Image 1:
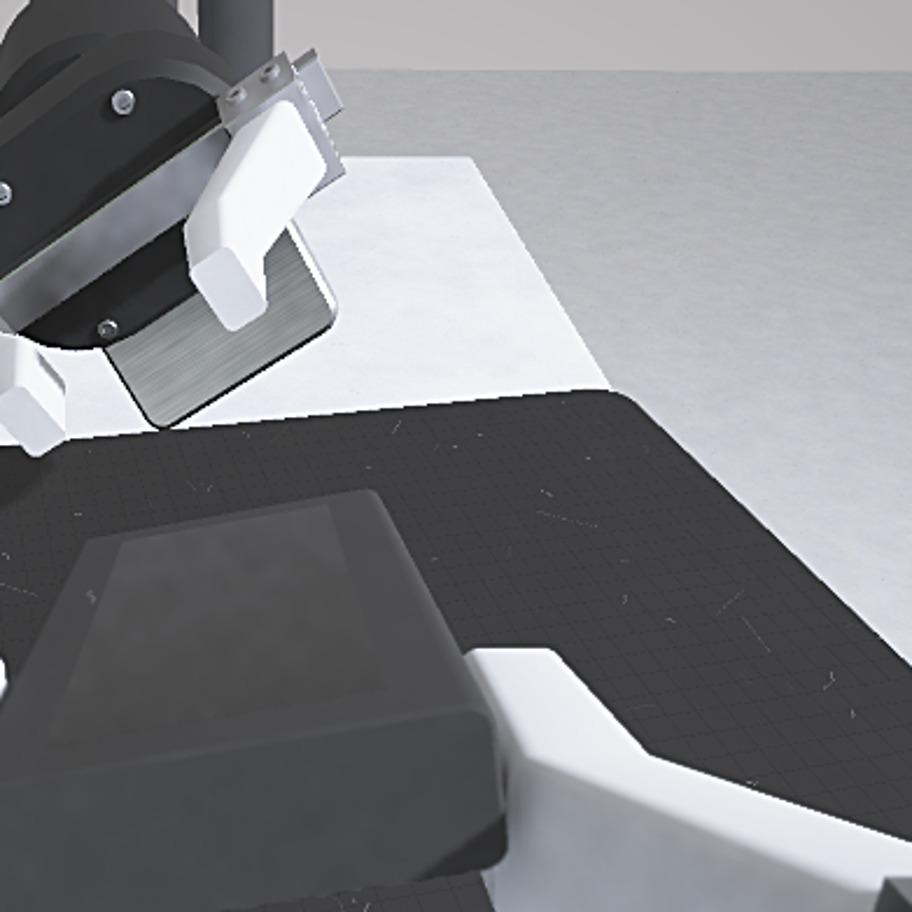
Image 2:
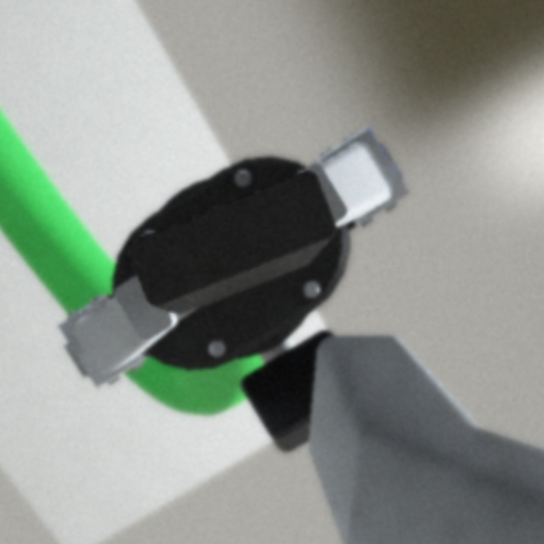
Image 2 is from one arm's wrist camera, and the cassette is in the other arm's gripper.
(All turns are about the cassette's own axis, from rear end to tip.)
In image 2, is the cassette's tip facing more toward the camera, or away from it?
toward
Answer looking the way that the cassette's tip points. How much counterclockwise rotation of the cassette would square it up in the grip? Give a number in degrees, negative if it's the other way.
-11
